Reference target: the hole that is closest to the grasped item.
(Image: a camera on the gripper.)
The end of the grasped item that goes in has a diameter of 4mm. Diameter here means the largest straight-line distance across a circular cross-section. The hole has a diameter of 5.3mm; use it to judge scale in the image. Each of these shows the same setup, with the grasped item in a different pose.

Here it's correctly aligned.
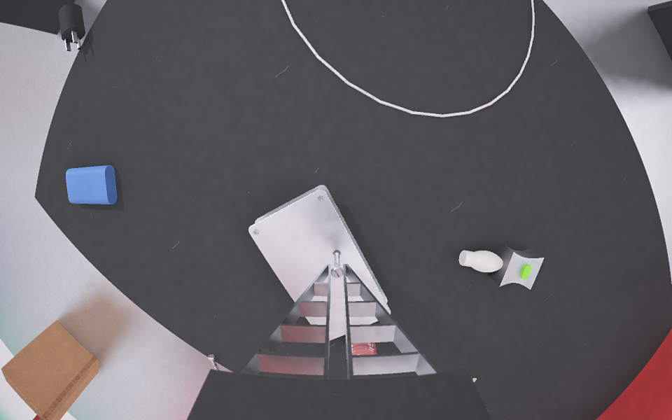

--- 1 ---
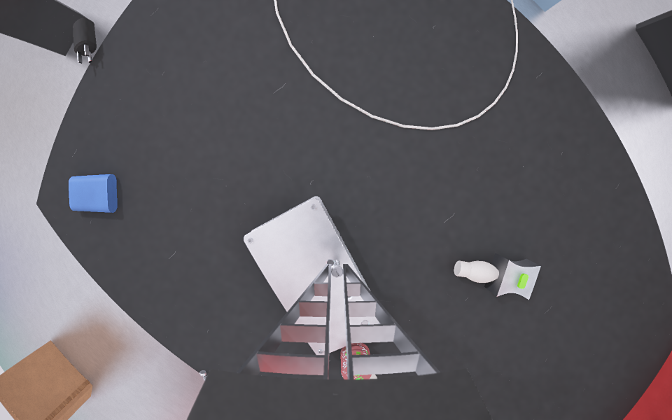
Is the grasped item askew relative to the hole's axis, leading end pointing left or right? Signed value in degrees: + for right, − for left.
0
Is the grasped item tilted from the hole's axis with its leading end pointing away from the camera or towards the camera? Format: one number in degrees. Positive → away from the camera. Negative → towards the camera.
6
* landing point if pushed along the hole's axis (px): (336, 261)

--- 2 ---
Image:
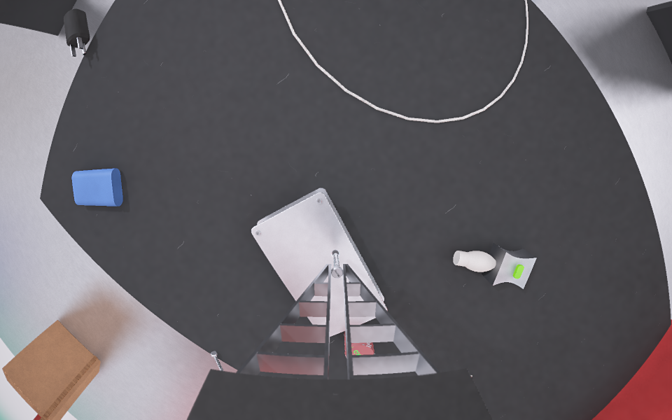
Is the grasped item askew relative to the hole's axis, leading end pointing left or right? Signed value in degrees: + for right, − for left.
-2
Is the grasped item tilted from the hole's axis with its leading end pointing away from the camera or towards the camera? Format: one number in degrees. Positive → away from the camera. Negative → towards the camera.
1
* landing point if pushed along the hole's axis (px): (335, 249)

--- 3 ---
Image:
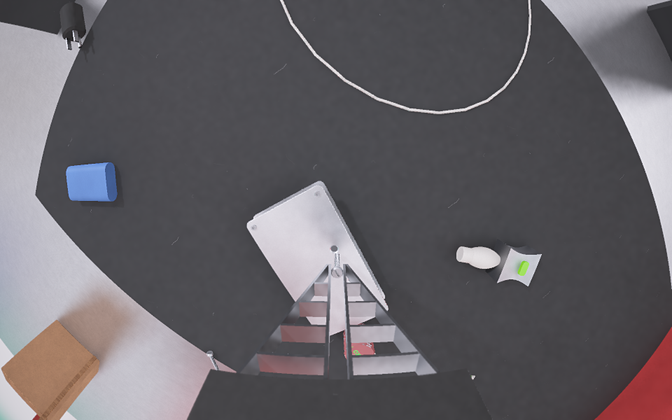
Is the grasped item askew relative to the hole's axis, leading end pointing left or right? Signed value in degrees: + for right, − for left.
0
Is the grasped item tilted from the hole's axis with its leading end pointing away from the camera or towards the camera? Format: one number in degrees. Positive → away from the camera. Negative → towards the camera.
0
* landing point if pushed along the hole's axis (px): (337, 252)
